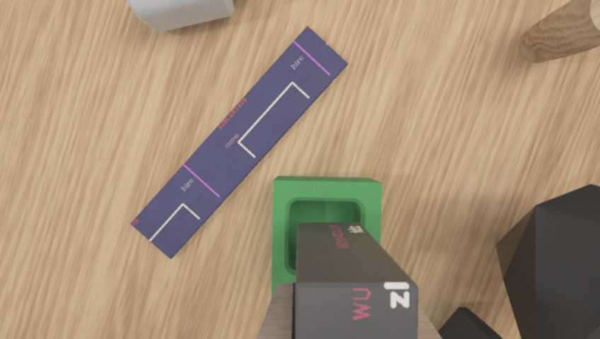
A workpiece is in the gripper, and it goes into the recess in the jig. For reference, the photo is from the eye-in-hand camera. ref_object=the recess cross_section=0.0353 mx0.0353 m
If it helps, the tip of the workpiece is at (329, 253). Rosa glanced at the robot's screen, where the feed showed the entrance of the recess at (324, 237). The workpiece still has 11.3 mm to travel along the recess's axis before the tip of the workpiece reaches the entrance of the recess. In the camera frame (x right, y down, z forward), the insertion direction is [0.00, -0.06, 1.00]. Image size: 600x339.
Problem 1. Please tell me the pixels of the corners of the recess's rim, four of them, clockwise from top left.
(289, 200), (362, 202), (359, 273), (287, 272)

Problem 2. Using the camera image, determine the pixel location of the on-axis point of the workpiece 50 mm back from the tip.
(344, 304)

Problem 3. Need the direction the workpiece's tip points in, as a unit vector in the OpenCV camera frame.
[0.00, -0.04, 1.00]

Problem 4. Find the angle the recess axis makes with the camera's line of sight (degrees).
16°

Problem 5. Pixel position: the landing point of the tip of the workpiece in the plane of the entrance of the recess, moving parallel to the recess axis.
(327, 246)

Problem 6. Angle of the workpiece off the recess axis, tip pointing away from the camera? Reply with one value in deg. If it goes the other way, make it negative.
1

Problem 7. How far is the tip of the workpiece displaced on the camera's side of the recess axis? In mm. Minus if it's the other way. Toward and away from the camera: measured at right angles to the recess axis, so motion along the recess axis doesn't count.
-4.6

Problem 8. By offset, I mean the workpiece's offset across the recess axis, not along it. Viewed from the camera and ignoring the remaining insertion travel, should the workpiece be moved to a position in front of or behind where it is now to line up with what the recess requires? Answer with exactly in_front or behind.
in_front

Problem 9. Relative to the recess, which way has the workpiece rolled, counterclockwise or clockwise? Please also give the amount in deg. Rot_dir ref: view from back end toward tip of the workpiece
counterclockwise, 1°

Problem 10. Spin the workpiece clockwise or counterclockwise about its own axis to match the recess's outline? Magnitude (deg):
clockwise, 1°
